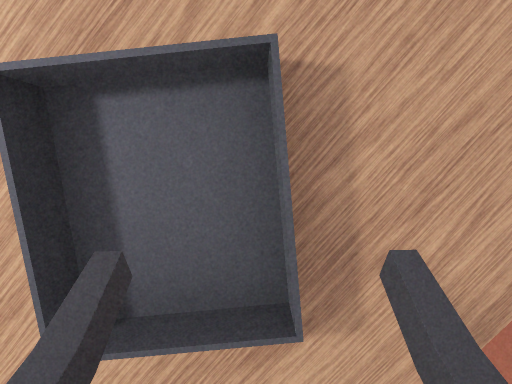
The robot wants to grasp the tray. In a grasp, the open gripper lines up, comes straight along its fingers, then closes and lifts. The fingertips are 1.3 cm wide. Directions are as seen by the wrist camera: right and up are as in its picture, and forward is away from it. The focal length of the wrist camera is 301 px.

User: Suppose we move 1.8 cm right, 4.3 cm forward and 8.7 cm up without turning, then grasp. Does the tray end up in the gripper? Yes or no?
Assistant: No

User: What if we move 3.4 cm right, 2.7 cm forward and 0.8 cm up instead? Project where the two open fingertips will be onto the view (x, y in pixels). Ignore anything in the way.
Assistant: (239, 229) and (439, 228)
